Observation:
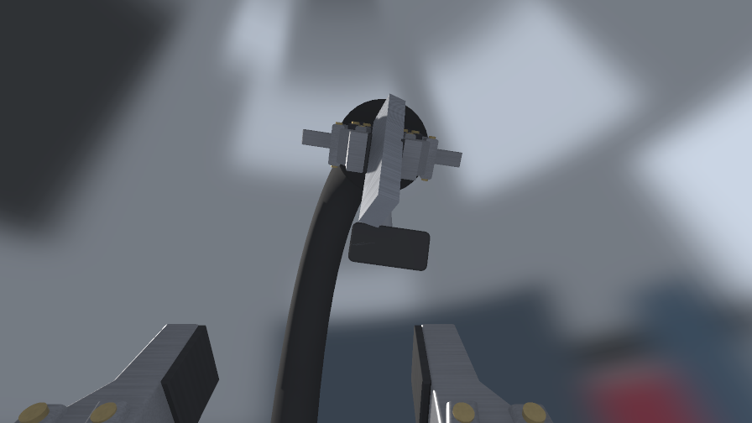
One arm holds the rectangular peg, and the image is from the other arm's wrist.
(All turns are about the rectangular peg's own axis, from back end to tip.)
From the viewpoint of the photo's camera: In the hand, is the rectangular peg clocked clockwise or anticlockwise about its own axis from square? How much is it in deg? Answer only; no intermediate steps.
Clockwise, 18 deg
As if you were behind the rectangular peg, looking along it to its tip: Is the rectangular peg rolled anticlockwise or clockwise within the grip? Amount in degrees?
Anticlockwise, 18 deg
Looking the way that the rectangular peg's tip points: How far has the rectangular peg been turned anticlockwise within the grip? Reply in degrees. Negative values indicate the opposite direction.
18
